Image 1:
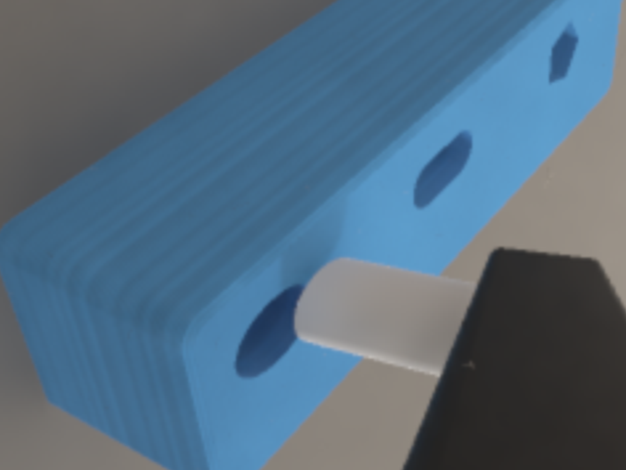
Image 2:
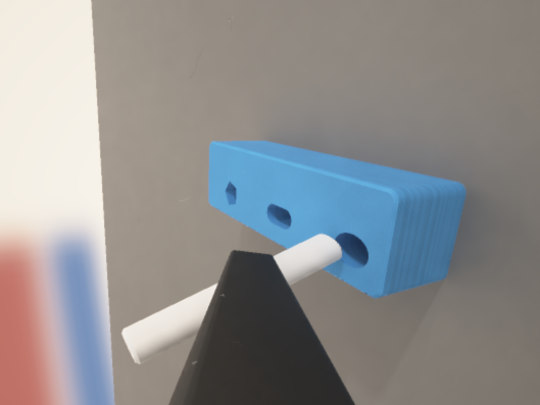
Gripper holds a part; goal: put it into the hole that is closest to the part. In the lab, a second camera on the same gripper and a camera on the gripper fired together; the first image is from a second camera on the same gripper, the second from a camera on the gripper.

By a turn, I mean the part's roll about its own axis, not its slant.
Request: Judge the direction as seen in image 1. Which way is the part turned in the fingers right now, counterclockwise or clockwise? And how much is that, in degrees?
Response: Counterclockwise, 17°

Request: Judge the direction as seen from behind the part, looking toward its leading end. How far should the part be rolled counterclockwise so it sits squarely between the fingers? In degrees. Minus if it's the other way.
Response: -17
